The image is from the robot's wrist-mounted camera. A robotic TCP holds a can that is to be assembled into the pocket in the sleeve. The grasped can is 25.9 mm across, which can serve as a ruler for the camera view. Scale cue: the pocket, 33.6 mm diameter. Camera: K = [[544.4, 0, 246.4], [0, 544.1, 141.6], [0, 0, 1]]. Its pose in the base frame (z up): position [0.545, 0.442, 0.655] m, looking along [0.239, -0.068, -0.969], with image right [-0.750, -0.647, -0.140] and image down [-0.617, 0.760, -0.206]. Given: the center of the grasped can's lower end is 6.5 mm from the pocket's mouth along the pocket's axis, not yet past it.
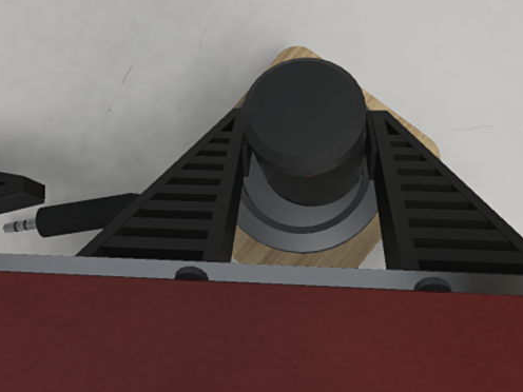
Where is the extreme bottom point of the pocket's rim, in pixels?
x=301, y=226
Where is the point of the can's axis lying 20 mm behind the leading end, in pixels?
x=306, y=127
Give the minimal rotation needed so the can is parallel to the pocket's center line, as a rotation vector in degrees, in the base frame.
[-7, -9, 0]
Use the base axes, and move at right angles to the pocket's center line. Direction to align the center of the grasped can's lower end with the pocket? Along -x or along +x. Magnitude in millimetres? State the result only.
2.9 mm +x
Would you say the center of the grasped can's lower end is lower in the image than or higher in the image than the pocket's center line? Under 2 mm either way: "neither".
neither
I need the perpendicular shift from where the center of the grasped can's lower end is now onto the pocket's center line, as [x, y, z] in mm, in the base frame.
[2.9, 2.0, 0.0]
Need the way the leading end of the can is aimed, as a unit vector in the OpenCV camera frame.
[0.19, 0.39, 0.90]
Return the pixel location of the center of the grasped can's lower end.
x=312, y=159
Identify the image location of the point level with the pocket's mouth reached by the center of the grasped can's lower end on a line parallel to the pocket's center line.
x=313, y=164
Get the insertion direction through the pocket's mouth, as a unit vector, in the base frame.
[0.00, 0.00, -1.00]
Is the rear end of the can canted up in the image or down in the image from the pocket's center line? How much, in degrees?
11.2° up
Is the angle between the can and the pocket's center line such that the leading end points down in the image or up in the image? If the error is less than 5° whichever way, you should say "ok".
down
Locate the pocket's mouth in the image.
x=300, y=162
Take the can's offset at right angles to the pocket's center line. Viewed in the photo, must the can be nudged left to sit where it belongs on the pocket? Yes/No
Yes
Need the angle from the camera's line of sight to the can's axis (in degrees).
21.6
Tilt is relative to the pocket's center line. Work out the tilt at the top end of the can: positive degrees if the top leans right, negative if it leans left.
-2.8°
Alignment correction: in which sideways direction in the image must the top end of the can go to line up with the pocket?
Right
